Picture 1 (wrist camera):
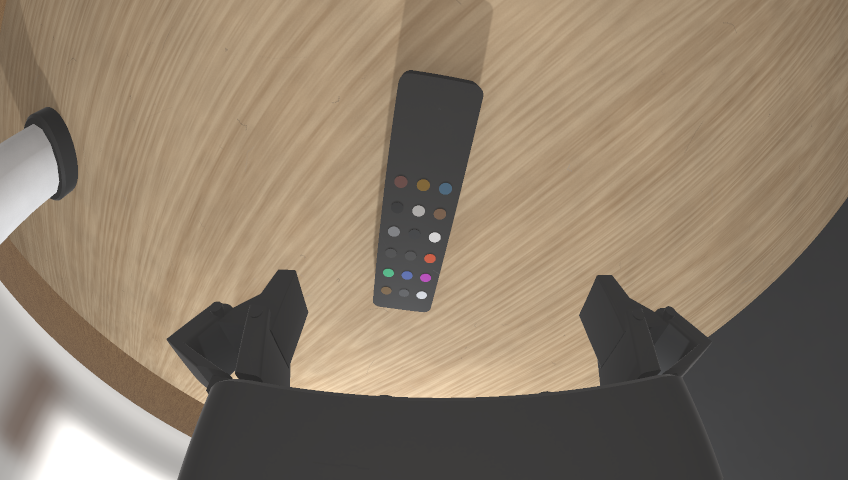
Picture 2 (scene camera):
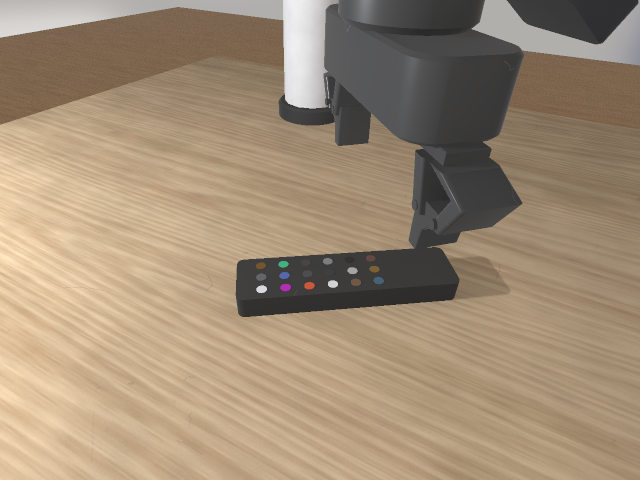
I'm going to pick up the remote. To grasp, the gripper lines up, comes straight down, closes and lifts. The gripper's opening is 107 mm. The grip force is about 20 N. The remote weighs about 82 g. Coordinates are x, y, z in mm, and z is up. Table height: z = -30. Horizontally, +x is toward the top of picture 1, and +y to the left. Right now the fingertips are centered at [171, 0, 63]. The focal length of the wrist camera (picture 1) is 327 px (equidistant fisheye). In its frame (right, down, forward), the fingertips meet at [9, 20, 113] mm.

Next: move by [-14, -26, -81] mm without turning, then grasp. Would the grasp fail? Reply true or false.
true

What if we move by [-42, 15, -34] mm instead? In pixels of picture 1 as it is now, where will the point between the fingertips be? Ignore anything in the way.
[412, 309]

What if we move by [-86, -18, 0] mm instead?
[474, 405]
